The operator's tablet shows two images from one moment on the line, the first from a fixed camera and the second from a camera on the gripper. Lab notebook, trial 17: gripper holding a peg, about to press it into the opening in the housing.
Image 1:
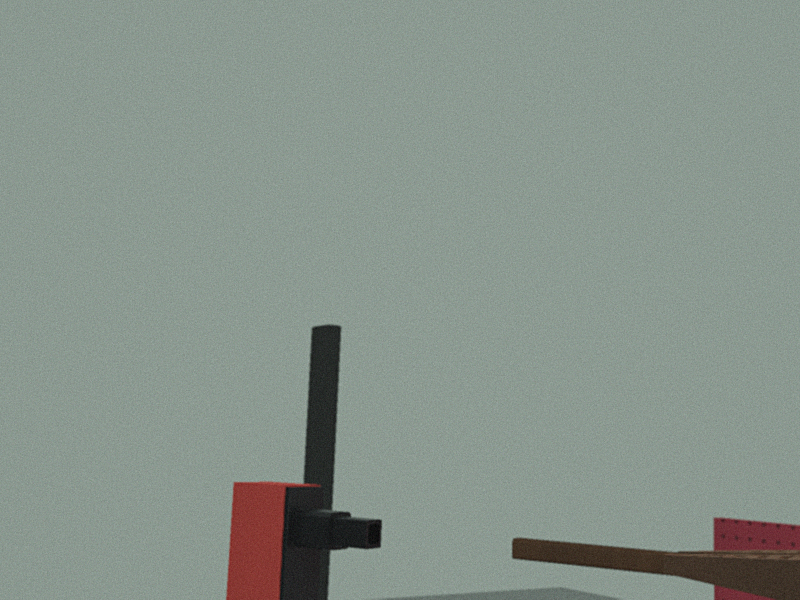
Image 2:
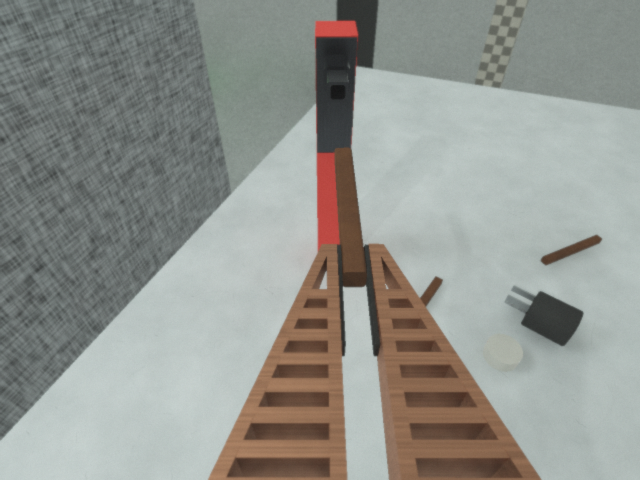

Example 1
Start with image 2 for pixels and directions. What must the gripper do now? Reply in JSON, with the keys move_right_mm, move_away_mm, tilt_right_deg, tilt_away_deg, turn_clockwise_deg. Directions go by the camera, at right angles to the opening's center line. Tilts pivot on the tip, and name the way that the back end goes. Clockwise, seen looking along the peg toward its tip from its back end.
{"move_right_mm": -0.2, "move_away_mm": 0.0, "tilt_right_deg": 0, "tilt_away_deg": 0, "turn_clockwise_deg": 0}
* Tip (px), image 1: [516, 548]
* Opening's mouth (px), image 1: [373, 534]
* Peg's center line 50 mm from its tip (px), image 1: [643, 560]
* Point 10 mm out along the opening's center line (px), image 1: [394, 536]
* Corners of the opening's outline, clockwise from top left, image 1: [368, 524], [379, 523], [379, 544], [367, 545]
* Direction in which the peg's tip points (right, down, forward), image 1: [-0.85, 0.04, 0.52]
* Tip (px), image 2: [343, 155]
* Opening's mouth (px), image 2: [337, 92]
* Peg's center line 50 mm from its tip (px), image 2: [350, 230]
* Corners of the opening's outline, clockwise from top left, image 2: [330, 84], [345, 84], [345, 99], [330, 99]
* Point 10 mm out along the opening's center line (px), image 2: [338, 100]
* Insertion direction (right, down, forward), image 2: [0.00, -0.70, 0.72]
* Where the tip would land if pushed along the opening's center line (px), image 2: [338, 92]
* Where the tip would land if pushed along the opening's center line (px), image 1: [374, 534]
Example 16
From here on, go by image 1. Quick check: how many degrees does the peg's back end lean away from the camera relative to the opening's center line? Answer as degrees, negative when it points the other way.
0
